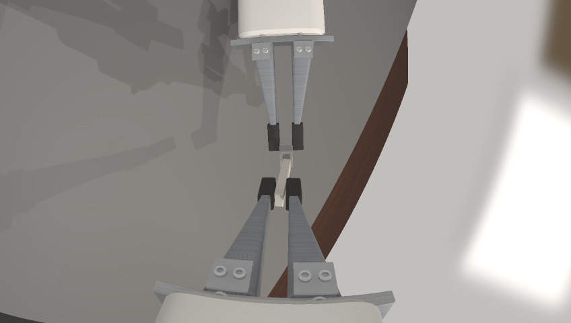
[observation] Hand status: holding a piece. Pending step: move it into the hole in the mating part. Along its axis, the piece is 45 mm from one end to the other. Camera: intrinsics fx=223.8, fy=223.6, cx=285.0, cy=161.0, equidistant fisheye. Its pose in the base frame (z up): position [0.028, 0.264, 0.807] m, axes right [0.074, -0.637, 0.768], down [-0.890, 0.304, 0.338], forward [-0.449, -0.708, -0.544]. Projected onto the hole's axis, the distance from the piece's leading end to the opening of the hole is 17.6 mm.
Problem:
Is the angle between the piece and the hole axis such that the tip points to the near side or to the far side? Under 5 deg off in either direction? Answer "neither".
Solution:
neither

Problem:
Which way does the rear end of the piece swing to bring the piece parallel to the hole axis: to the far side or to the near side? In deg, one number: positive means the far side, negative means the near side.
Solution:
0

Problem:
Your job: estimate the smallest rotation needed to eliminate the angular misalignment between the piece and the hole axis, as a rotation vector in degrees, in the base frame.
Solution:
[7, 1, 0]

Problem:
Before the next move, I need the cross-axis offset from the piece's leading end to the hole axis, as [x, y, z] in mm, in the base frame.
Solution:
[-7.0, -0.5, -1.0]

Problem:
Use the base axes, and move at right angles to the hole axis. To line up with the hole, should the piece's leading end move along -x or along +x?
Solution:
-x

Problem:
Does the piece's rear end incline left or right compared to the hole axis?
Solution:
left

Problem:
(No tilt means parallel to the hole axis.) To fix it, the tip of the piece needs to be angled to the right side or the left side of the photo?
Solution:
It needs to be angled to the left side.

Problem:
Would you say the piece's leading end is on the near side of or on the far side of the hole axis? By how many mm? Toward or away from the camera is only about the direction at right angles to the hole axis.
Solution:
7.1 mm to the near side

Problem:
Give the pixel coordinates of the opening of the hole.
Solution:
(286,159)

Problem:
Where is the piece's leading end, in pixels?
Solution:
(286,164)

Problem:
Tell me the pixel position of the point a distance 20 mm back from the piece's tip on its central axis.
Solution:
(283,179)

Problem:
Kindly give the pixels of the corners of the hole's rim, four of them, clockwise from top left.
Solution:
(282,154), (289,153), (289,165), (282,165)

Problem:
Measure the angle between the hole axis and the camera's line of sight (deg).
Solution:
35

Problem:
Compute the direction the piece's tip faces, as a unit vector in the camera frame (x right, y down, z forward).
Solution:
[0.14, -0.57, 0.81]

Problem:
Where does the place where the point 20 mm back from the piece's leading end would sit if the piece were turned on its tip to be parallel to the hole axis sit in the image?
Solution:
(286,179)

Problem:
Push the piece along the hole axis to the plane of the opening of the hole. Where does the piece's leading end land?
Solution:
(287,153)
